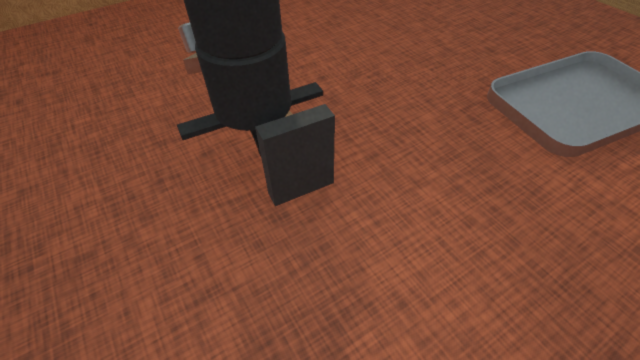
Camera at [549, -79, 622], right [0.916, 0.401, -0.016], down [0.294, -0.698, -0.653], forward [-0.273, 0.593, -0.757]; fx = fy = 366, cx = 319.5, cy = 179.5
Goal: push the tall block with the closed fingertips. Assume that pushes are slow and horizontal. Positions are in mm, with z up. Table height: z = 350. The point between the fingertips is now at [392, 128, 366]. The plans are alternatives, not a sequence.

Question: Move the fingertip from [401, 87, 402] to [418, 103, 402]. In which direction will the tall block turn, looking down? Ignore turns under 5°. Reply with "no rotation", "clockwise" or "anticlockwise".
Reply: no rotation

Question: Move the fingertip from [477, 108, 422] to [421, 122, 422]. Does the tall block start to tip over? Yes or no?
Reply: Yes

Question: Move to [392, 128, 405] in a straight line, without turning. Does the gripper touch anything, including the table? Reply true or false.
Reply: false

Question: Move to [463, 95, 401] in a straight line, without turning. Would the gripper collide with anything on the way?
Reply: Yes

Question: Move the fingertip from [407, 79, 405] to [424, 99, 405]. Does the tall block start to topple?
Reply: No
